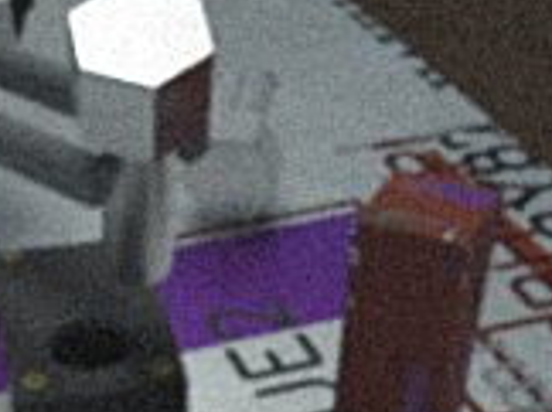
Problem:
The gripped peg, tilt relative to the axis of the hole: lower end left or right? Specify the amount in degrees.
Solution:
Left, 1.1°
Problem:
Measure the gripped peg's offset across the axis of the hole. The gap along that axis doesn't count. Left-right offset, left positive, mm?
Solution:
-12.1 mm
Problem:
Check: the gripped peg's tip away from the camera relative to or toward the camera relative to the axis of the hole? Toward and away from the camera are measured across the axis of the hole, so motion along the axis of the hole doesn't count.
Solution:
Away
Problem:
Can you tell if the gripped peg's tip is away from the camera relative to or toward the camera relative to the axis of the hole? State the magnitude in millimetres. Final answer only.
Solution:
Away, 10.4 mm
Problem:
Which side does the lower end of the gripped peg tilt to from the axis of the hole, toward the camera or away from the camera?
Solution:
Away
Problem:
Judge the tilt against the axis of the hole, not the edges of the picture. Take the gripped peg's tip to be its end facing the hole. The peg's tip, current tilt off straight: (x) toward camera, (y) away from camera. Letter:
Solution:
y
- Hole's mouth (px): (90, 344)
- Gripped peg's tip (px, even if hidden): (137, 265)
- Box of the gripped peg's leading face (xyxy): [111, 245, 163, 285]
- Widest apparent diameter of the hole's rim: 76 px
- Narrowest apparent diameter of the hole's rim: 44 px
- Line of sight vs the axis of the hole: 55.3°
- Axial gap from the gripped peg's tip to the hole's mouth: 14.9 mm
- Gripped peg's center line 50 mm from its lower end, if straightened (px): (132, 58)
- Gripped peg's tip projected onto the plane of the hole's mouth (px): (138, 317)
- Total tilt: 17.6°
